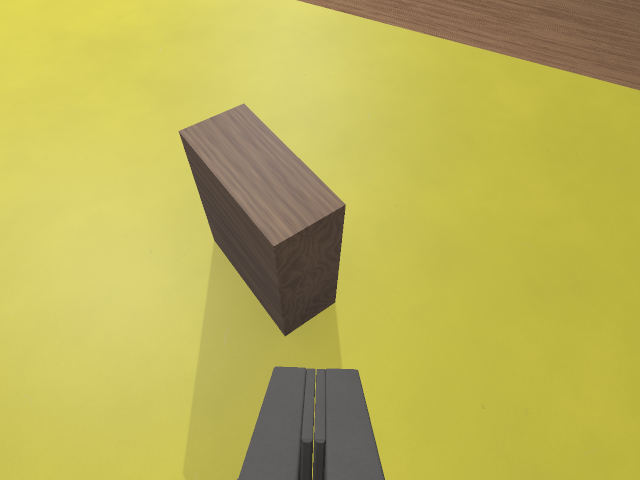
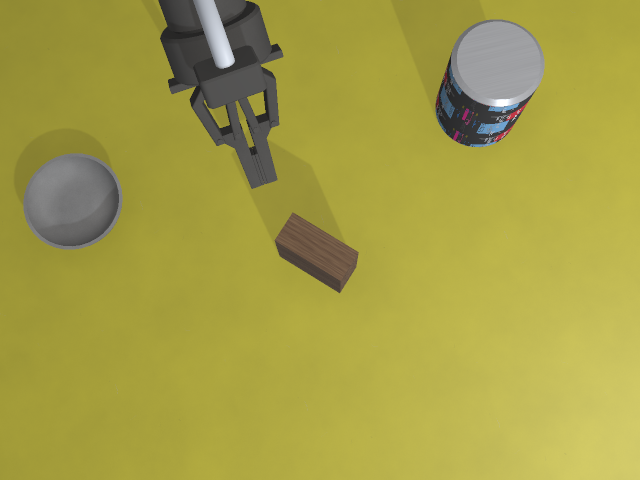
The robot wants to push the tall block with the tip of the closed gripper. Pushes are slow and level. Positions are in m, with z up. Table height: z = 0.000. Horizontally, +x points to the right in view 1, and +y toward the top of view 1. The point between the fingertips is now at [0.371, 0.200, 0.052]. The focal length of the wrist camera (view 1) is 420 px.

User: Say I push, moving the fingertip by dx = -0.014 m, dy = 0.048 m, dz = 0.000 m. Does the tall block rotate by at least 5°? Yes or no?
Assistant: No

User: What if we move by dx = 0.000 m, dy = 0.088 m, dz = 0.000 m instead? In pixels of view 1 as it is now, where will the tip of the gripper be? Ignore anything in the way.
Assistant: [316, 167]

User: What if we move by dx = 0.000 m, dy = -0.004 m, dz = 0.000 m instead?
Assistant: [315, 412]

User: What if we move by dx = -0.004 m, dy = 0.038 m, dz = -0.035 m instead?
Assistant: [303, 320]

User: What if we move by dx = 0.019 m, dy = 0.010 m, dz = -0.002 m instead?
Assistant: [380, 365]
